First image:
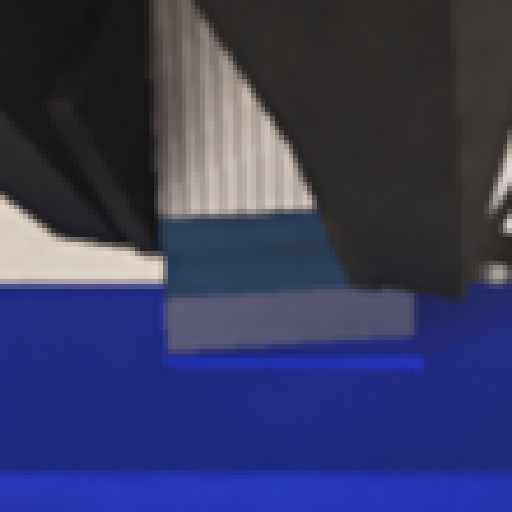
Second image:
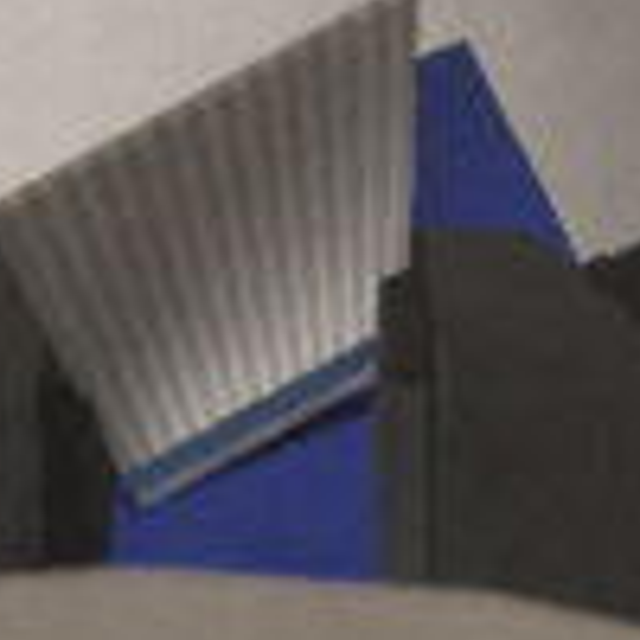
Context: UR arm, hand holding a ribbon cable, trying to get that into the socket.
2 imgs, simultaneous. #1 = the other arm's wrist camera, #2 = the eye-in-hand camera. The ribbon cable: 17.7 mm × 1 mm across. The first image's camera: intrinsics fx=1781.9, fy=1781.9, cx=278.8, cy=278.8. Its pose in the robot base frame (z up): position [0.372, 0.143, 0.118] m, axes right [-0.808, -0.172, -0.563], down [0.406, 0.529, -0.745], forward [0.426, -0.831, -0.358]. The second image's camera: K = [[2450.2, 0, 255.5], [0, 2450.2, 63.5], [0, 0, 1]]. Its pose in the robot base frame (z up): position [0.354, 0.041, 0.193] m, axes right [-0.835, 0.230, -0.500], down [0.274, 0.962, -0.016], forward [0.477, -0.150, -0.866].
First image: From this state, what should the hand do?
Twist the ribbon cable 5 deg clockwise, as seen from its tail end. Then slide it straight in.
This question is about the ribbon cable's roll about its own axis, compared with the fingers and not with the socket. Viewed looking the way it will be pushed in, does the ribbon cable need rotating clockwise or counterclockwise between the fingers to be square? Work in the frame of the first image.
clockwise
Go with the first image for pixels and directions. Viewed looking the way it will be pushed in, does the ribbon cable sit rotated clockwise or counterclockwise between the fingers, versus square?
counterclockwise
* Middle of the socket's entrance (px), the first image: (290,364)
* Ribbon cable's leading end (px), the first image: (291,341)
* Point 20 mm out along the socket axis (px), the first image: (291,91)
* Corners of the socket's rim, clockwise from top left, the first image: (164,360), (416,360), (418,368), (163,368)
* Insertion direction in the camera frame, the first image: [0.00, 0.94, 0.33]
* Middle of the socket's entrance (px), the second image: (271,437)
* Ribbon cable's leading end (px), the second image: (270,427)
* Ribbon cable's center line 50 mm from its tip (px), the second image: (217,167)
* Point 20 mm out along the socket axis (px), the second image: (264,348)
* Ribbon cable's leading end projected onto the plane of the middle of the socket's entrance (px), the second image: (271,434)
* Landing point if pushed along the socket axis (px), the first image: (291,363)
